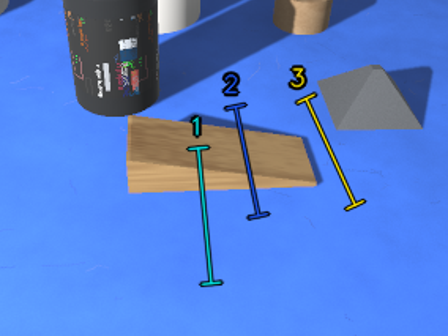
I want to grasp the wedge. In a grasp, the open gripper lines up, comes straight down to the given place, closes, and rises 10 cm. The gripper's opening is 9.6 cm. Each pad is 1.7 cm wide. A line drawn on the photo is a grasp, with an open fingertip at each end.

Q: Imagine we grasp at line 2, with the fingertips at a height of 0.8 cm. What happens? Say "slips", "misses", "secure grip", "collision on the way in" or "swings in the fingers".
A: secure grip
